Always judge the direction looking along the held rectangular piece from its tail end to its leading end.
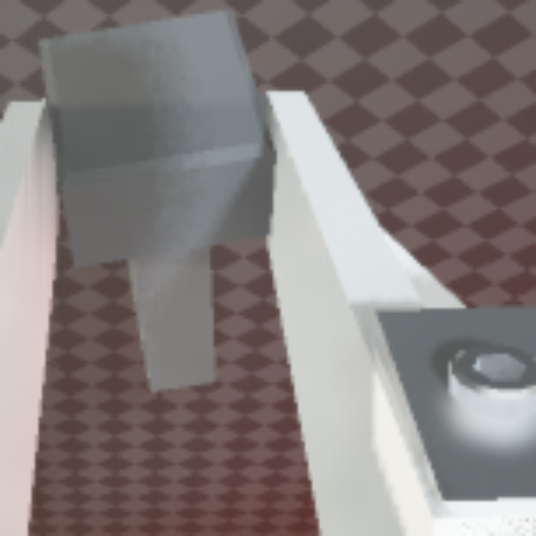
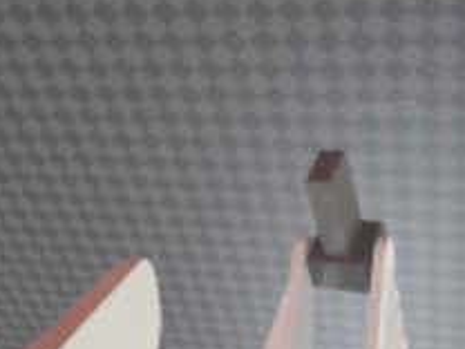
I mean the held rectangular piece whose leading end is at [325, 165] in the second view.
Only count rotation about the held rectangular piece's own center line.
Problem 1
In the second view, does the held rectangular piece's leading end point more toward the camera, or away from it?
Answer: toward
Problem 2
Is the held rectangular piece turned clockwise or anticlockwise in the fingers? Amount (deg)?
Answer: anticlockwise, 8°
